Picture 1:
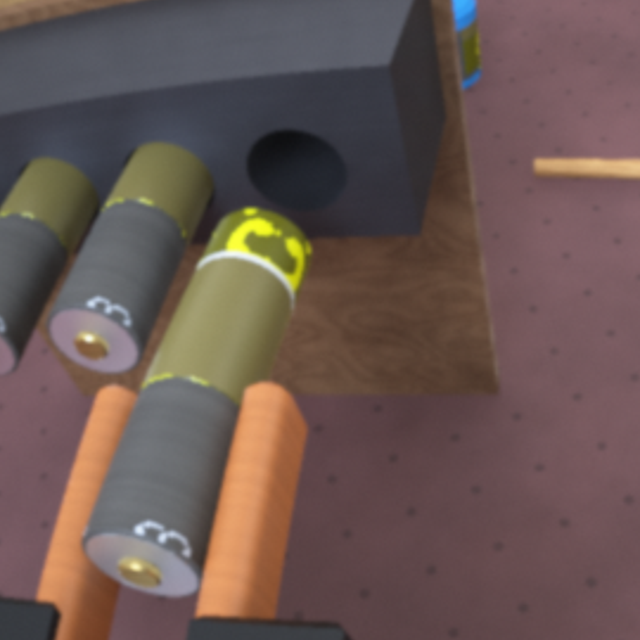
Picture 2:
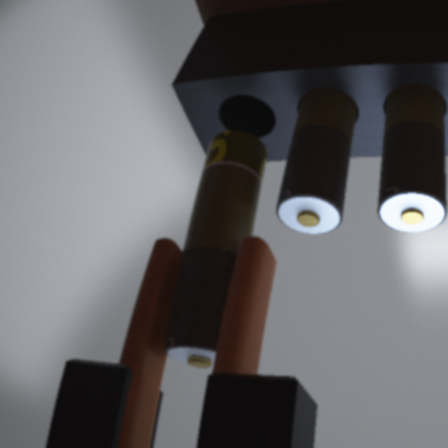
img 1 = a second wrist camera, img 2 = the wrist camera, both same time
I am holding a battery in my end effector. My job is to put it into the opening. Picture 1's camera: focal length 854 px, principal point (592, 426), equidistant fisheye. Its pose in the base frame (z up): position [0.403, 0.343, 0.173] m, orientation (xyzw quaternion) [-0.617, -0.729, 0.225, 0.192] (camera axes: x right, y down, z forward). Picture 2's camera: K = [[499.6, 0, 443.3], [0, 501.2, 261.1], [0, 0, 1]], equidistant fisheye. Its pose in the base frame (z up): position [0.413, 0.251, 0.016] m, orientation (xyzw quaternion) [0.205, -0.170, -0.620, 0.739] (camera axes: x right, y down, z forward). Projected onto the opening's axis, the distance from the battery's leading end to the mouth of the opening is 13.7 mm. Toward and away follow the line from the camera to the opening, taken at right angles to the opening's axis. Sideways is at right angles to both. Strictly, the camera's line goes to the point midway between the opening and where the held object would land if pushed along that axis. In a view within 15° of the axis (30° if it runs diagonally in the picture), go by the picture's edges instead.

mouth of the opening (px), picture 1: (296, 171)
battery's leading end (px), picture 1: (263, 247)
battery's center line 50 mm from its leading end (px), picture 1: (141, 567)
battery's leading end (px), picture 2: (238, 149)
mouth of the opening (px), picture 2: (246, 117)
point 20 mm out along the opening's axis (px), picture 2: (227, 177)
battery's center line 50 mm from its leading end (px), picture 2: (200, 358)
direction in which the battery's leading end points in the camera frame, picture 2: [-0.04, -0.89, 0.46]
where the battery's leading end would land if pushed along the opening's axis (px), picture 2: (251, 110)
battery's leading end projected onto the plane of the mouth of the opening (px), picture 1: (287, 184)
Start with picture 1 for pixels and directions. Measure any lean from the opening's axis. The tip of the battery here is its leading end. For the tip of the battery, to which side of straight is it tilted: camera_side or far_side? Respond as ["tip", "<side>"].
["tip", "far_side"]
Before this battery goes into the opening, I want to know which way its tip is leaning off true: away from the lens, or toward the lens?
Away from the lens
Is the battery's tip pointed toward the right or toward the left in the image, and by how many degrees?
Toward the right, 3°
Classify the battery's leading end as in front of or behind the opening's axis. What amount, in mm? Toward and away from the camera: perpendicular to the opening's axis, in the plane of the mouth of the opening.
behind, 3.0 mm
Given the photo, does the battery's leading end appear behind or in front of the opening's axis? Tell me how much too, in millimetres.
behind, 3.0 mm
